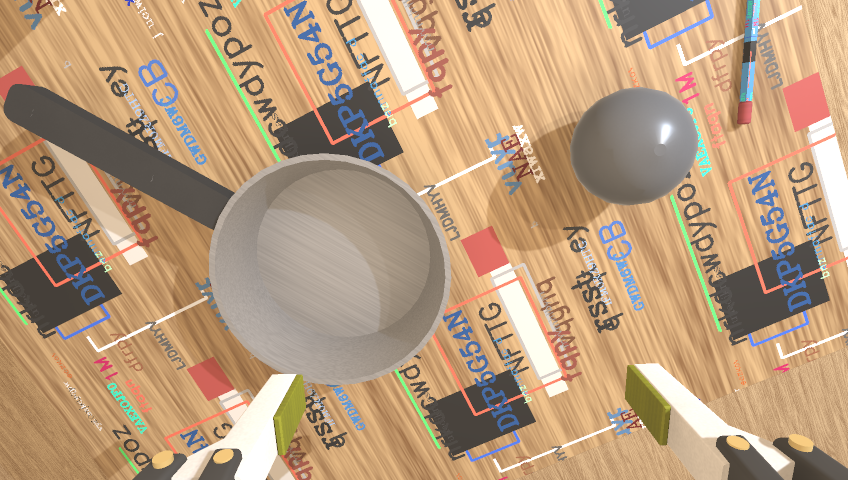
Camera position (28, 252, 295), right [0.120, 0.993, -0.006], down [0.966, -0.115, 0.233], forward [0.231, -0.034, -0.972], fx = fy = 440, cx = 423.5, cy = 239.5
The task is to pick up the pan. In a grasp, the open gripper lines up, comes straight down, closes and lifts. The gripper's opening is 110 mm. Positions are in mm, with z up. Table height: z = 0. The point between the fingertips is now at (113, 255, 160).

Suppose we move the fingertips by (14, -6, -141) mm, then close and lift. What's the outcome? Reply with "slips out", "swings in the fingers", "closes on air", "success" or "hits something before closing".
swings in the fingers
